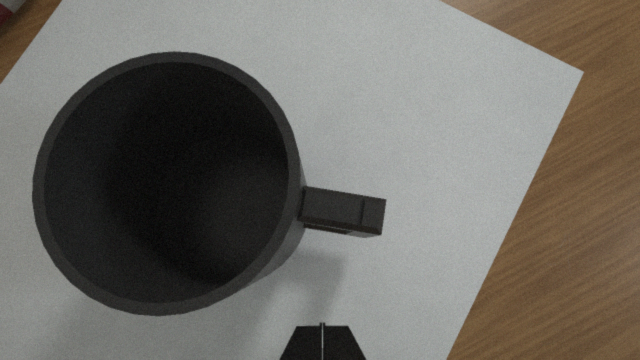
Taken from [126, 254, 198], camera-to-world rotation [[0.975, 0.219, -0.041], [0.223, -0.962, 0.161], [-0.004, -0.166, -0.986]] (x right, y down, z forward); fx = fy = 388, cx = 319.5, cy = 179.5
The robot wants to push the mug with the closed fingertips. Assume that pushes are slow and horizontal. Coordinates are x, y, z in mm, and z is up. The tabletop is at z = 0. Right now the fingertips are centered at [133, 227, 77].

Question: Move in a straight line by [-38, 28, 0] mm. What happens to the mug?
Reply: It slides along with almost no turn.
